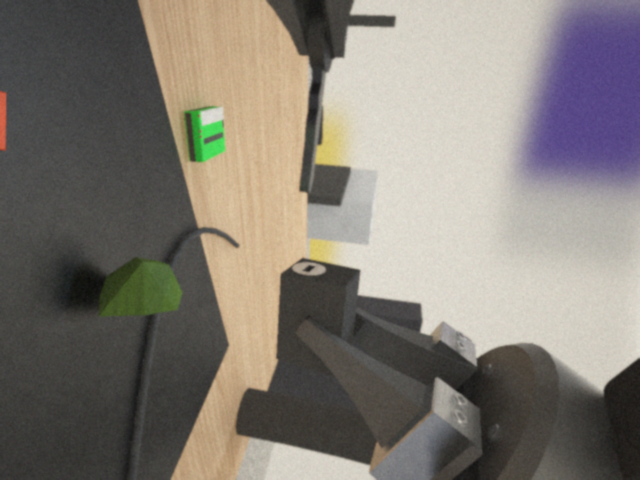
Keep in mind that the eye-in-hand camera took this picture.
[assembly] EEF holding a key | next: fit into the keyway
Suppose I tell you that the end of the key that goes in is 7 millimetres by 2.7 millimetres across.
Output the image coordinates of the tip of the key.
[304, 192]

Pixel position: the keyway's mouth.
[309, 268]

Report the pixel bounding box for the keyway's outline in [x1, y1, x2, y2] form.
[301, 264, 316, 272]

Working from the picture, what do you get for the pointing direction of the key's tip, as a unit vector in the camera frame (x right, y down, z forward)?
[-0.13, 0.96, 0.25]

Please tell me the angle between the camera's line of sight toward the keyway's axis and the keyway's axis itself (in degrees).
68.6°

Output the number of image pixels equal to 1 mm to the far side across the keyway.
1.0

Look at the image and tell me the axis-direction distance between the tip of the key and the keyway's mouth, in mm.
36 mm

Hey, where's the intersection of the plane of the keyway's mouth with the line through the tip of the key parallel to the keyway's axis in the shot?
[296, 313]

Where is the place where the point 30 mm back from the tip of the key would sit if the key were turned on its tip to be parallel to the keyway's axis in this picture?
[312, 67]

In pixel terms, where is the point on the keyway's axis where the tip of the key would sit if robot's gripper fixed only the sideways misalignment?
[316, 175]

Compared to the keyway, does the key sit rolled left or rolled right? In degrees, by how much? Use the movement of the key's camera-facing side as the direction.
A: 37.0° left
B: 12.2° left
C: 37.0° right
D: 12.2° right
D

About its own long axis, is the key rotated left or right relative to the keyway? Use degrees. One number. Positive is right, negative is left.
12.2

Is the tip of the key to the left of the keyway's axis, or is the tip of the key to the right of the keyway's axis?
left

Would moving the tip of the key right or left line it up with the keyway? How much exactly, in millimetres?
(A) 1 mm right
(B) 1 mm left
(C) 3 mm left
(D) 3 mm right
D

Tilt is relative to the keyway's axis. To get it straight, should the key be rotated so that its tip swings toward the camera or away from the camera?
Away from the camera

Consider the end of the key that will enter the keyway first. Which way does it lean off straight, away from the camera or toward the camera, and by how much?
Toward the camera, 2.5°

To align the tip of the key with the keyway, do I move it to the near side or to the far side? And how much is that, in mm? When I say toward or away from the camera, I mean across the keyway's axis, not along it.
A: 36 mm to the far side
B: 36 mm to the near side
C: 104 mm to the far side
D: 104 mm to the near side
A

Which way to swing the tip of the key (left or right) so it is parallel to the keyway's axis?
right

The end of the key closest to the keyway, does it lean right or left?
It leans left.
